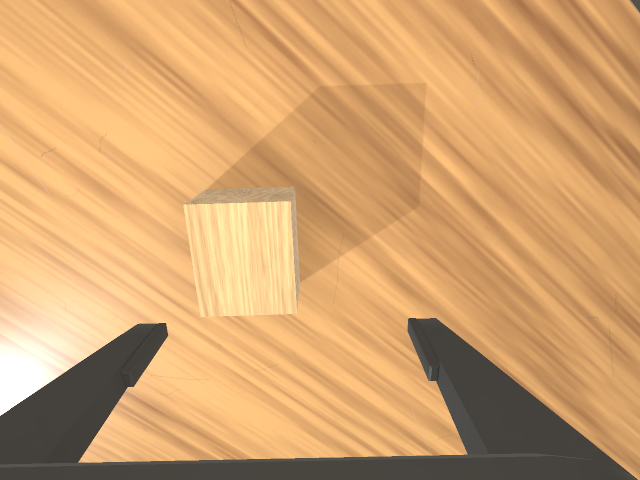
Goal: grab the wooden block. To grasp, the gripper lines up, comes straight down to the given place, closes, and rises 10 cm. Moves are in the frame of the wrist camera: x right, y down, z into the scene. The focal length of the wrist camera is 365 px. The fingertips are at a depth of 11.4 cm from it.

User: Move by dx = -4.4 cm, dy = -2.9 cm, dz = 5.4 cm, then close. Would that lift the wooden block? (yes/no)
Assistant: no
